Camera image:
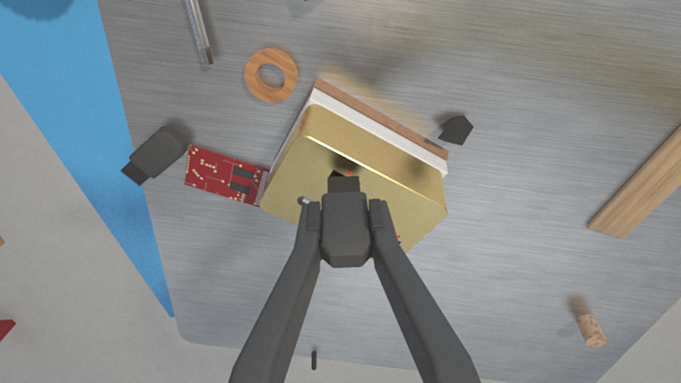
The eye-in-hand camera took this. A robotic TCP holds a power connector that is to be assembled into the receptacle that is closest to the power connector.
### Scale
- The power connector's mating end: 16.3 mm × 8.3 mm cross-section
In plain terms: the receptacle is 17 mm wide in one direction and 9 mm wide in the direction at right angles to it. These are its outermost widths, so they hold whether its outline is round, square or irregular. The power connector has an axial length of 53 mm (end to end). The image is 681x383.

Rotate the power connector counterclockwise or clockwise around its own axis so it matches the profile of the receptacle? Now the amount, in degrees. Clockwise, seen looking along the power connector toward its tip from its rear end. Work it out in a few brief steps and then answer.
Across its tip, its midline runs from (327, 183) to (359, 181)
Matched to the receptacle, that would run from (329, 176) to (356, 188)
So it's rolled about 31° counterclockwise
Answer: Clockwise, 31°

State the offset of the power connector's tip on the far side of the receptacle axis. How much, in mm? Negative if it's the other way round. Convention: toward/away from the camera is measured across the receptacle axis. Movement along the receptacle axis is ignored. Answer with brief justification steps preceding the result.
Tip at (343, 182), receptacle at (343, 182)
Gap along the axis ≈ 6.4 mm
Pushed straight in, it lands at (344, 174)
Its miss has a component of 7.3 px to the near side
Scale that way ≈ 1.44 px/mm
Offset = 7.3 / 1.44 = 5.1 mm
Answer: -5.1

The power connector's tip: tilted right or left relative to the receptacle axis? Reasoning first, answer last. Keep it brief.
Tip at (343, 182)
50 mm back along its center line: (346, 255)
If it were straight, that would be at (330, 257)
The difference has a component of 15.8 px right
At about 2.38 px/mm, that's 15.8 / 2.38 = 6.6 mm
Its rear end leans asin(6.6 / 50) = 8° that way, so its tip points left
Answer: Left

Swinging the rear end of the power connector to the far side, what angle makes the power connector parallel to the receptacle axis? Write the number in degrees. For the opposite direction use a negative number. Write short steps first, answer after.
If it were straight, the power connector would be seen about 40° from end-on
It's seen about 38° from end-on
Its rear end leans 40 - 38 = 2° to the near side, so its tip points to the far side
Answer: +2

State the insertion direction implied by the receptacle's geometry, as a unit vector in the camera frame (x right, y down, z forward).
[0.12, -0.65, 0.75]

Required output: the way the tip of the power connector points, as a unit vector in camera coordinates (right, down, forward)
[-0.02, -0.63, 0.77]
